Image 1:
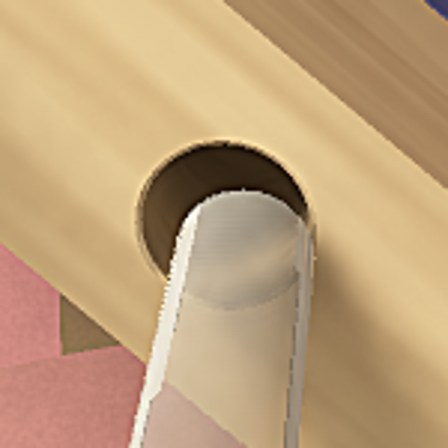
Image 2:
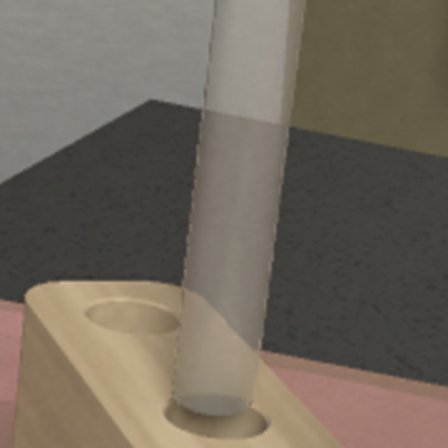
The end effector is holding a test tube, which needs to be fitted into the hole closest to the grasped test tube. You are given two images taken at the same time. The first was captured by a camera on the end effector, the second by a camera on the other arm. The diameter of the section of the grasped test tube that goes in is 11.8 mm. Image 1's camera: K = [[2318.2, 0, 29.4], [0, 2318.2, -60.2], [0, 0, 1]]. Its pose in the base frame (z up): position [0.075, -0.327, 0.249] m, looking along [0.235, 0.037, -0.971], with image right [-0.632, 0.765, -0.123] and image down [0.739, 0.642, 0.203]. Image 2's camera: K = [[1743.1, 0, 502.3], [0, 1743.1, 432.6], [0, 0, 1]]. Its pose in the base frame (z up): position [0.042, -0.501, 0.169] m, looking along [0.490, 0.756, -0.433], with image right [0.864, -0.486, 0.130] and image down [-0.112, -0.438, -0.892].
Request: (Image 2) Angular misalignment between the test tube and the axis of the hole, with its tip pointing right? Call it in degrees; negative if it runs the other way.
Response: 1
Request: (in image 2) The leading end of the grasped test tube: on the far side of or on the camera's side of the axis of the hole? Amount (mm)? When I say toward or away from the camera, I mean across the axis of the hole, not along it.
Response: far side, 2.3 mm
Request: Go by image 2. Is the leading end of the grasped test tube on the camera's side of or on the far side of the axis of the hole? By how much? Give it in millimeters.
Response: far side, 2.3 mm
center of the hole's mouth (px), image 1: [225, 226]
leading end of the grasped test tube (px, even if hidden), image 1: [245, 250]
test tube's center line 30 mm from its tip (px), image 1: [221, 408]
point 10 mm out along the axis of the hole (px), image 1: [214, 271]
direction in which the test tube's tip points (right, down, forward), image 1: [0.15, -0.26, 0.95]
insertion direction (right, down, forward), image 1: [0.17, -0.25, 0.95]
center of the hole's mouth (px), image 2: [216, 415]
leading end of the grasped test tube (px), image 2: [212, 400]
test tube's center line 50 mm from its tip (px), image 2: [253, 58]
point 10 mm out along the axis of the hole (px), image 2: [225, 351]
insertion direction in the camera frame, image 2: [-0.19, 0.90, 0.40]
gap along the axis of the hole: 1.2 mm
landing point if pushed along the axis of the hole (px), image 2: [211, 408]
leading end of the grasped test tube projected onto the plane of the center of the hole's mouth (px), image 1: [246, 245]
